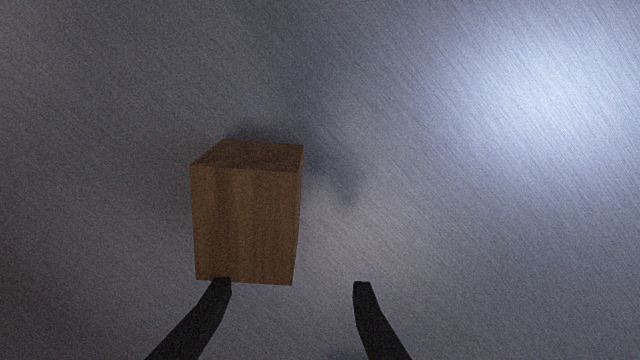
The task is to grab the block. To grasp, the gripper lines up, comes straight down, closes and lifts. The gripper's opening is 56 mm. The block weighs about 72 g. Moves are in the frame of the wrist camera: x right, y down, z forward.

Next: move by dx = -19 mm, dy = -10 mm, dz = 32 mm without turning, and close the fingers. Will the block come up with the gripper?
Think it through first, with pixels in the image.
Open fingertips: (213, 250) and (313, 253)
Their height above the table: 16 mm
Way in: clear.
The fingers overlap it by 33 mm from their tips.
They meet a corner or a slope.
That's too steep for friction to hold.
Answer: No
